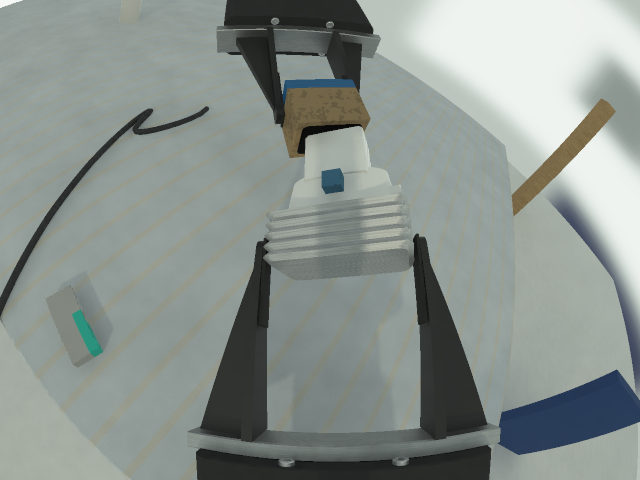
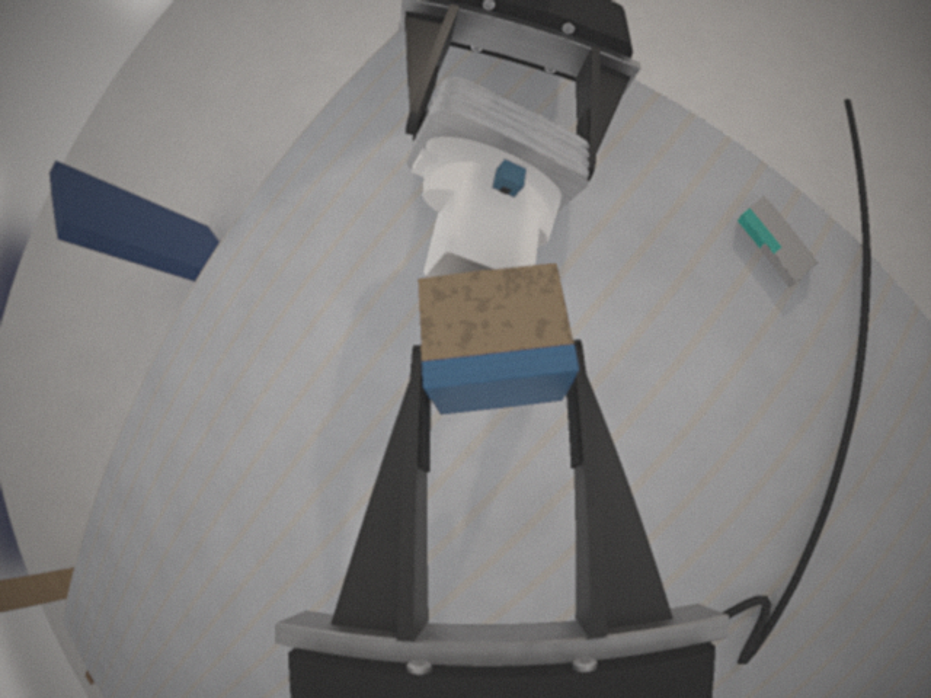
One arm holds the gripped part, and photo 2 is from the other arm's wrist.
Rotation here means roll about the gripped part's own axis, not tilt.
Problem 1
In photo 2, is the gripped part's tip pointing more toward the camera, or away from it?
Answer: Toward
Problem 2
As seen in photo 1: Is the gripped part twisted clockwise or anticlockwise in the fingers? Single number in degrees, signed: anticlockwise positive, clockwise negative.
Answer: 13
